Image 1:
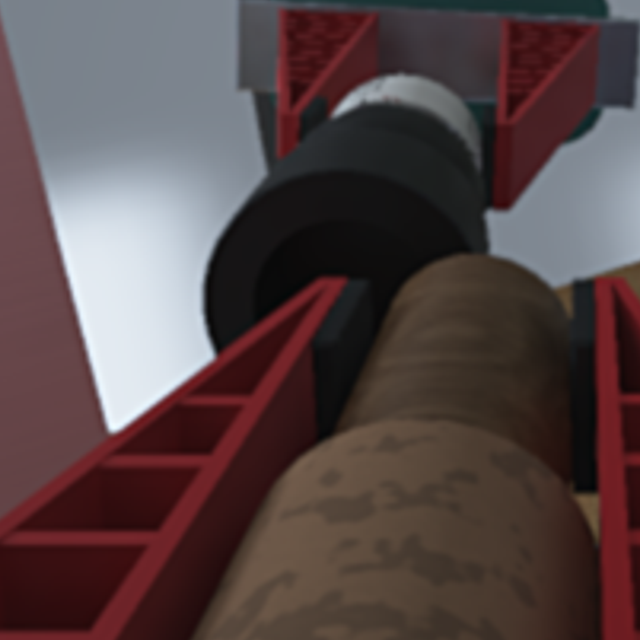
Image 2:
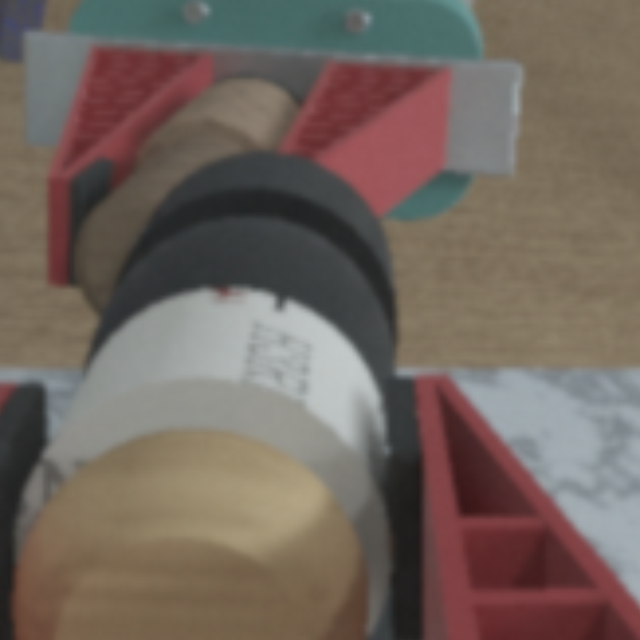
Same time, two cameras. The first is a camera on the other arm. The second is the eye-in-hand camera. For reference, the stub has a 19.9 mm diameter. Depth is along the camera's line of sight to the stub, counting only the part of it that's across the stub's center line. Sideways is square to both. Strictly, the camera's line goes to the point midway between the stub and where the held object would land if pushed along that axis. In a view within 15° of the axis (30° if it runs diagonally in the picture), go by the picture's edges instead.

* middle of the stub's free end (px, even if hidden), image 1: (480, 337)
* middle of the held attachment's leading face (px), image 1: (344, 306)
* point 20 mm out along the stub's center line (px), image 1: (494, 277)
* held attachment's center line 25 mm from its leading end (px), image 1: (370, 240)
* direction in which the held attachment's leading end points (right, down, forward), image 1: [0.05, 0.23, -0.97]
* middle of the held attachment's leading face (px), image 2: (265, 277)
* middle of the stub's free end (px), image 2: (148, 269)
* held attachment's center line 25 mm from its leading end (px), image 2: (251, 339)
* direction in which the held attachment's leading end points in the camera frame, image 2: [-0.02, -0.25, 0.97]
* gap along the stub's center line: 5.6 mm
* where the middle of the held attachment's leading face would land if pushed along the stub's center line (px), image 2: (270, 265)
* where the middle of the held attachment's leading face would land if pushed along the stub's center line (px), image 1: (334, 325)
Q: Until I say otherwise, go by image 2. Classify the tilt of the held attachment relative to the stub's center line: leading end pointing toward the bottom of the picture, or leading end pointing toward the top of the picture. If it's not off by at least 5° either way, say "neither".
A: neither
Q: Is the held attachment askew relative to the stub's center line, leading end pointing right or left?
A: left
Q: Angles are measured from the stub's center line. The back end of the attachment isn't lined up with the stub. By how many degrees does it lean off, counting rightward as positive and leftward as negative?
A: +4°
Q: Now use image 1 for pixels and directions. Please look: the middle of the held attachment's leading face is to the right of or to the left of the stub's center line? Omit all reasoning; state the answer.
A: left
